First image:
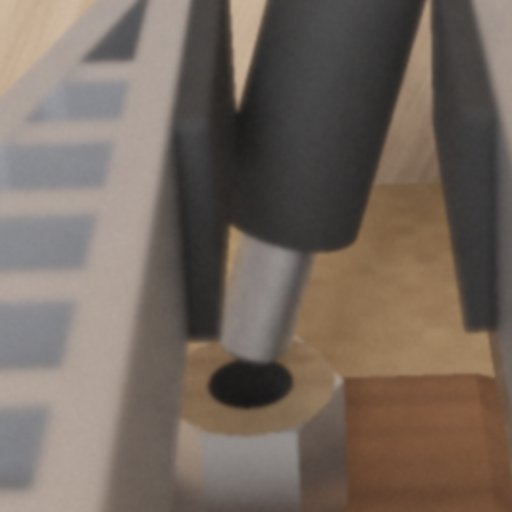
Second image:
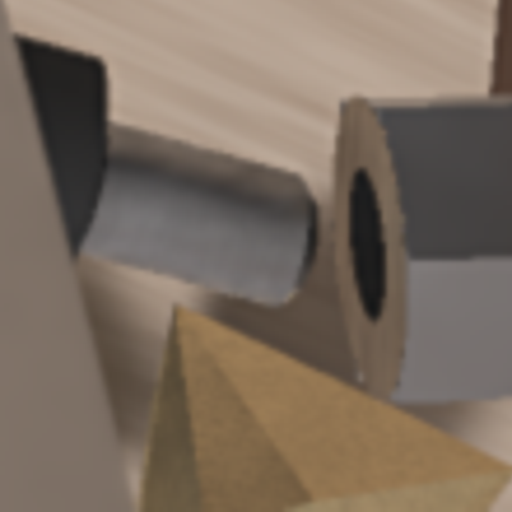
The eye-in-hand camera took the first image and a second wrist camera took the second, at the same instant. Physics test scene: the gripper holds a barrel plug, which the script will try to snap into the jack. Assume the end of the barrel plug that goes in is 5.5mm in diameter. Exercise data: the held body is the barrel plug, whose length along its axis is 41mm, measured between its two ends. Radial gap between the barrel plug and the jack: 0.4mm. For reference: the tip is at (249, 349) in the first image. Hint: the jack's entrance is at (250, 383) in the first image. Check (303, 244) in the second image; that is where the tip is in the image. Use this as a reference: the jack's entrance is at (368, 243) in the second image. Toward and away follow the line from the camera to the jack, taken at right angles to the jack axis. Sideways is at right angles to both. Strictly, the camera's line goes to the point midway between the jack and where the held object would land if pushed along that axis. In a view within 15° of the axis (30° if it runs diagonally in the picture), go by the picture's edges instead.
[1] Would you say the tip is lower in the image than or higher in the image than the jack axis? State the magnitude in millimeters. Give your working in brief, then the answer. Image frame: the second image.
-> Tip at (303, 244), jack at (368, 243)
Gap along the axis ≈ 3.0 mm
Pushed straight in, it lands at (368, 241)
Its miss has a component of 2.1 px toward the top of the picture
Scale that way ≈ 24.95 px/mm
Offset = 2.1 / 24.95 = 0.1 mm
So: Higher, 0.1 mm
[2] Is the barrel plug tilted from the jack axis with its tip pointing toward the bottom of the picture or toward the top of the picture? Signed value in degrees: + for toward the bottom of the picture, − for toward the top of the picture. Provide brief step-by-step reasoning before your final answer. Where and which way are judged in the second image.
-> Tip at (303, 244)
10 mm back along its center line: (90, 185)
If it were straight, that would be at (80, 252)
The difference has a component of 66.4 px toward the top of the picture
At about 25.14 px/mm, that's 66.4 / 25.14 = 2.6 mm
Its tail end leans asin(2.6 / 10) = 15° that way, so its tip points toward the bottom of the picture
So: 15
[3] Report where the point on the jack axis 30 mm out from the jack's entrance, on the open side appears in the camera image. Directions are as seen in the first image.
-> (227, 4)
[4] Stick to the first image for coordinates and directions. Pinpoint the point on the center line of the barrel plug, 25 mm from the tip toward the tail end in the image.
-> (336, 32)
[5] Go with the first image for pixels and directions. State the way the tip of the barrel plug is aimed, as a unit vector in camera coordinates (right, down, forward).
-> [-0.25, 0.91, 0.32]
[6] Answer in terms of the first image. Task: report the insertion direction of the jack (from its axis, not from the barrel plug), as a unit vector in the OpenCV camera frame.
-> [0.04, 0.92, 0.39]
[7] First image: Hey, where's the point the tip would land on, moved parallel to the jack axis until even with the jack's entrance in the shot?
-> (251, 383)
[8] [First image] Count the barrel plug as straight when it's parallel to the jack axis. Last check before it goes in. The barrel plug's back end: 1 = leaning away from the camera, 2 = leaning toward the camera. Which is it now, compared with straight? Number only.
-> 1
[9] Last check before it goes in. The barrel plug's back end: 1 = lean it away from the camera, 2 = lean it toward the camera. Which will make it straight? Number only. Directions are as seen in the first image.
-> 2
